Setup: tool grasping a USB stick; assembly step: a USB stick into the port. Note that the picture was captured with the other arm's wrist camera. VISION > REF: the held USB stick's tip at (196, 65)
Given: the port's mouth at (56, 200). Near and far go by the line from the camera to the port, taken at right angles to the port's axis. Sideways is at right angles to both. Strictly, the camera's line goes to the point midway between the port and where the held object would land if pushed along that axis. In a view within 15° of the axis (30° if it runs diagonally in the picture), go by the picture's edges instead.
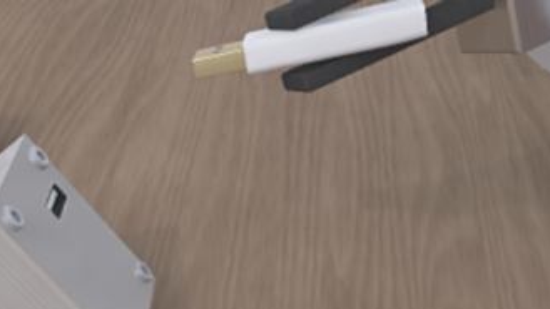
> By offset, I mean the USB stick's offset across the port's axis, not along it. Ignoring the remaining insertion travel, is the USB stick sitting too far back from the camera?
Yes.

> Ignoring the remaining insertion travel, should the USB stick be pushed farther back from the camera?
No.

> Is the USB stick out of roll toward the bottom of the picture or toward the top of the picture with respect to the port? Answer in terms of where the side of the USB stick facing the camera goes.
up

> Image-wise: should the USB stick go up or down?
Down

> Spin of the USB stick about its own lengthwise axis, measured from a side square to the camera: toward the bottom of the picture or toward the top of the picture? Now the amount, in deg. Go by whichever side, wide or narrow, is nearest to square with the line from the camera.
9 deg down

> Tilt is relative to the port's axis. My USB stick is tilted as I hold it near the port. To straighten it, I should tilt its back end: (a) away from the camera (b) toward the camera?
b

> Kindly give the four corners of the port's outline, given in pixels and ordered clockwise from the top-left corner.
(53, 181), (67, 196), (59, 220), (45, 205)

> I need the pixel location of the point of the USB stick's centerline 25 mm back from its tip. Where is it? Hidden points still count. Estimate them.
(303, 41)

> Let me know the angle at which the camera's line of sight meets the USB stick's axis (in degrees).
83

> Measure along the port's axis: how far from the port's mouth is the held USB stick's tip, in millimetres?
42 mm

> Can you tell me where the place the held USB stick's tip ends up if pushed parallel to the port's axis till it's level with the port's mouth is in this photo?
(65, 168)
